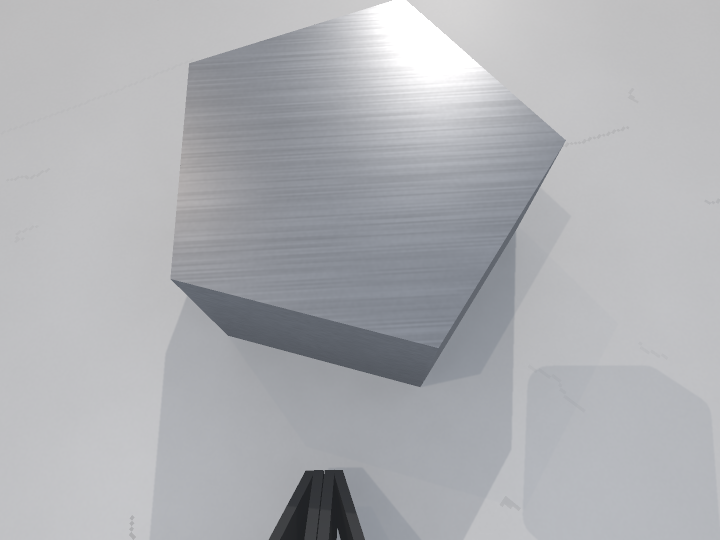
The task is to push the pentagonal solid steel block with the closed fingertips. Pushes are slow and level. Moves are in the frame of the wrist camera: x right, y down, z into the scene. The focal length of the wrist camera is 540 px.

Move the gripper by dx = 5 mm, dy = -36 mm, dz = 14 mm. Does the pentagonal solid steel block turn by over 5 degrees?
No
